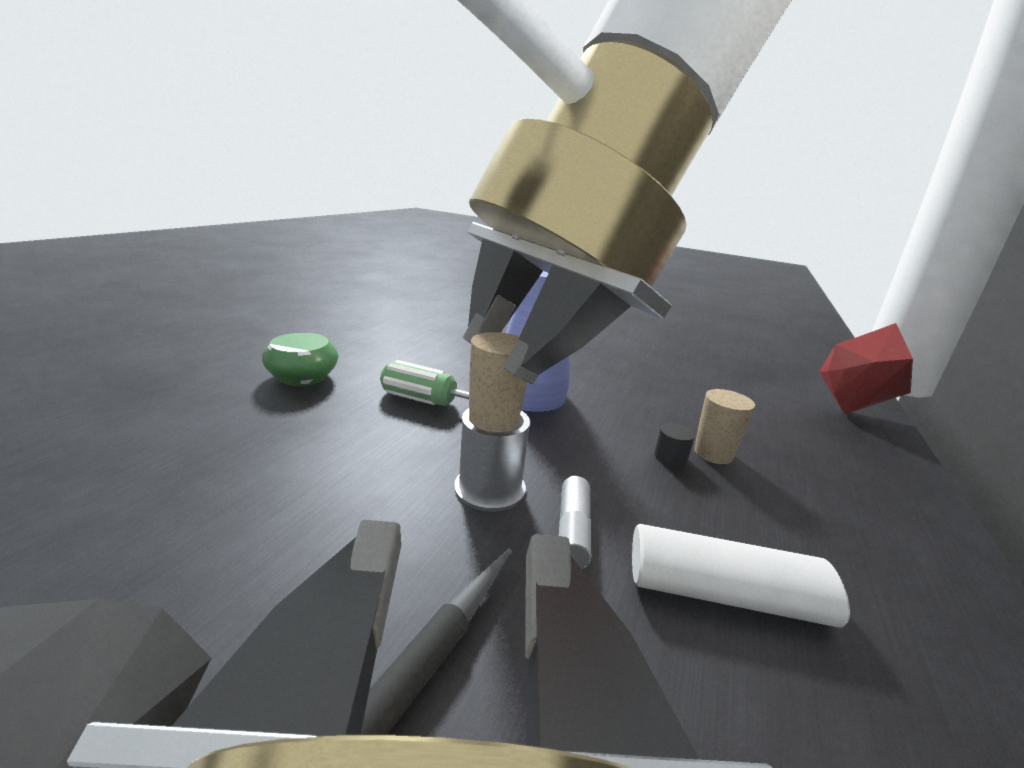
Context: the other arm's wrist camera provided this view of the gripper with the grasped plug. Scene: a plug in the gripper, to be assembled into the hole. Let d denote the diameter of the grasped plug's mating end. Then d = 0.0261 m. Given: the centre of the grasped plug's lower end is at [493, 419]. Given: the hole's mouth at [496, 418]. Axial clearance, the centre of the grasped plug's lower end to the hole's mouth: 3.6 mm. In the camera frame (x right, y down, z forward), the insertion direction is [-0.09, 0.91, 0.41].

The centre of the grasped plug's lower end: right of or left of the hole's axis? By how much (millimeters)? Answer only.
1.2 mm left

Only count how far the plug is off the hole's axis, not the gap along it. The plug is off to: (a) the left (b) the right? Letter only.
a

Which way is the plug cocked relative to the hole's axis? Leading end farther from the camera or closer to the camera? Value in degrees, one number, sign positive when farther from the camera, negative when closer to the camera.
-0.1

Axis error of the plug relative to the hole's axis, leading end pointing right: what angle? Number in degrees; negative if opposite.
-1.5

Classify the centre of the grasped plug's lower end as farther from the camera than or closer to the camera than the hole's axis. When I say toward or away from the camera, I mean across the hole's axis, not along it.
closer

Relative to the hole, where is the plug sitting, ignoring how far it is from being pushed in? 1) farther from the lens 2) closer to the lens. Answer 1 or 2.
2

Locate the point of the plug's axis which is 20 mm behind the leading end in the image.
[498, 380]

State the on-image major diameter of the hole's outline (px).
56

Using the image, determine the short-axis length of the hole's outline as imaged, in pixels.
27

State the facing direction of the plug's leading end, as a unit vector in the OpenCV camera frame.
[-0.12, 0.90, 0.41]

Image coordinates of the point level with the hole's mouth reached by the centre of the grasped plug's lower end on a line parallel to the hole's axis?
[493, 425]
